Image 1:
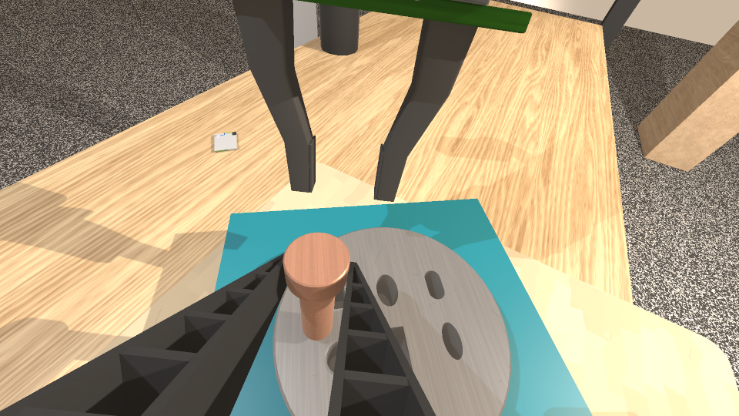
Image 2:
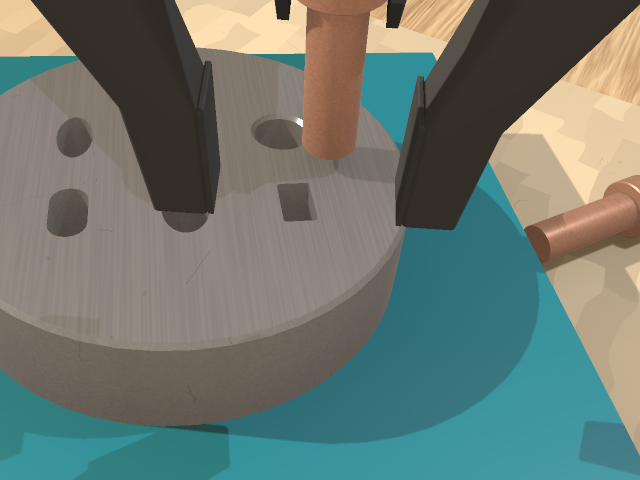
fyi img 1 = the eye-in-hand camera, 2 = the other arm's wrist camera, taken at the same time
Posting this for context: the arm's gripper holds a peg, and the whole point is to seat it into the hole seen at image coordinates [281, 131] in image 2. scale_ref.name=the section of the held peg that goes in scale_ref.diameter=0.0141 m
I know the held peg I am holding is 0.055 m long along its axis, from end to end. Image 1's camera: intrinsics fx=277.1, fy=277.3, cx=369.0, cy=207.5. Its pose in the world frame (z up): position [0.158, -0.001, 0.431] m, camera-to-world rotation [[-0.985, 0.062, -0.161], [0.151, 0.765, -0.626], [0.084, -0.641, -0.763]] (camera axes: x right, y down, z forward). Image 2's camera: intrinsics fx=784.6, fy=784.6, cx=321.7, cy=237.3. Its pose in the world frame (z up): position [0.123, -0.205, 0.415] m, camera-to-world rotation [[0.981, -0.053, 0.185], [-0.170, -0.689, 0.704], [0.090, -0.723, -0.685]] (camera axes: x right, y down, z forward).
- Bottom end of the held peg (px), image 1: (317, 325)
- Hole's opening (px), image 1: (342, 356)
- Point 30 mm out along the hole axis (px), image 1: (342, 338)
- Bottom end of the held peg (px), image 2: (329, 141)
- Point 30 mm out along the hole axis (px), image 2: (287, 32)
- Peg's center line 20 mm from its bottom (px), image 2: (333, 79)
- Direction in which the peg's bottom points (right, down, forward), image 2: [-0.05, 0.66, 0.75]
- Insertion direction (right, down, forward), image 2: [-0.09, 0.72, 0.69]
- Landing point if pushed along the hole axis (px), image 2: (326, 160)
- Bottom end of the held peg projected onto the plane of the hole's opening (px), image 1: (318, 329)

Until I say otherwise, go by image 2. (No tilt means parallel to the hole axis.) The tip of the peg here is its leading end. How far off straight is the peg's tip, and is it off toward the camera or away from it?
5.6°, away from the camera

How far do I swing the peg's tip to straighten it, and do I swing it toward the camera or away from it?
5.6°, toward the camera

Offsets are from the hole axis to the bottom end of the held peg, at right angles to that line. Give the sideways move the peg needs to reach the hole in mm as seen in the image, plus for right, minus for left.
-13.0 mm

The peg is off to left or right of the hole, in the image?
Right

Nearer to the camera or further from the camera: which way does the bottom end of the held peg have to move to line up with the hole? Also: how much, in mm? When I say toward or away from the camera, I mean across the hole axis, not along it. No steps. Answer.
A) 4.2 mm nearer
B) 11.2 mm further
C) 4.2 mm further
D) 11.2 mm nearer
B

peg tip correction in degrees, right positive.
-2.2

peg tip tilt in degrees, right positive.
2.2

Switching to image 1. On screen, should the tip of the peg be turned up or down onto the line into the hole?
up

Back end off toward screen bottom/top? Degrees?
Toward screen top, 5.5°
